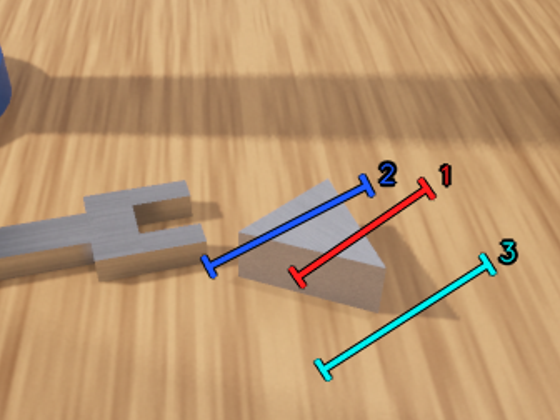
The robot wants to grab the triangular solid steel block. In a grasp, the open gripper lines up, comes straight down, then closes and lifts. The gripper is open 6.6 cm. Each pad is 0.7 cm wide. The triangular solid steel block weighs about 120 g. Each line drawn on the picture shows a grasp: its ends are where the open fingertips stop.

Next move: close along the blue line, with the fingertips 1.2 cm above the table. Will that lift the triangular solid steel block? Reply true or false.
true
